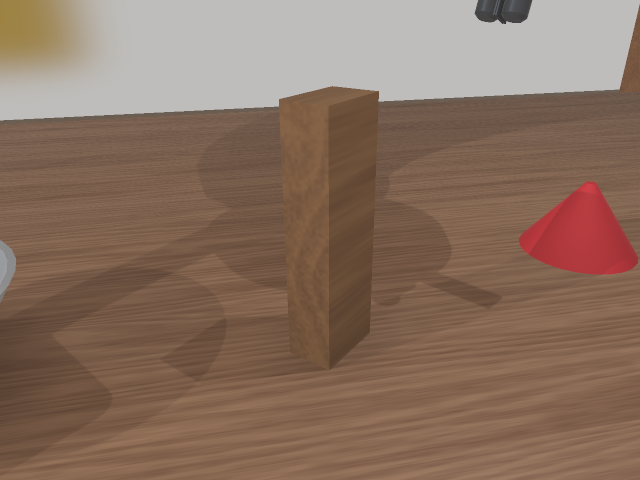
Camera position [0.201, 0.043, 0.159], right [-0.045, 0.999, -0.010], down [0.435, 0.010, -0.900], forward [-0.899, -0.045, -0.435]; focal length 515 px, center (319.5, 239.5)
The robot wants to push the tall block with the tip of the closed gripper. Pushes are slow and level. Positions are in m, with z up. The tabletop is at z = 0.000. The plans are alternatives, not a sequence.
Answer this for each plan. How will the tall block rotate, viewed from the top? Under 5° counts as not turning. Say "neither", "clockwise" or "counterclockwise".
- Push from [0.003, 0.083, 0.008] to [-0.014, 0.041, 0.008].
counterclockwise
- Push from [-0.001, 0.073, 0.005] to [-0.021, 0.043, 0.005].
counterclockwise
